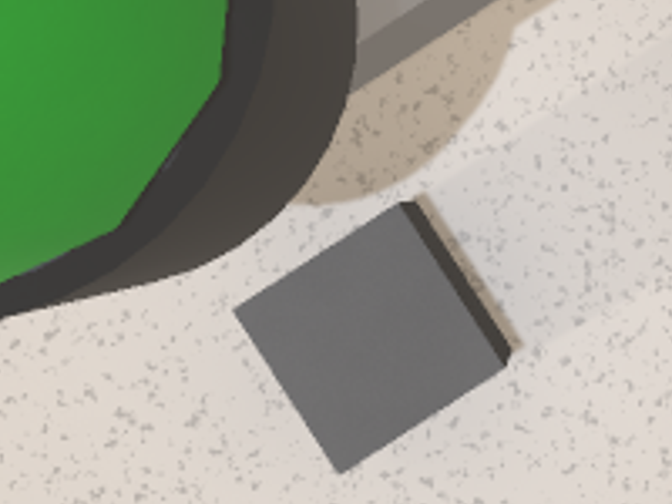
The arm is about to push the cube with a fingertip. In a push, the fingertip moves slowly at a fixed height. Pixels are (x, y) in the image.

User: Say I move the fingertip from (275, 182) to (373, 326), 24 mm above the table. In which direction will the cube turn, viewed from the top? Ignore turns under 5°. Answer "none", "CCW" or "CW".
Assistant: none
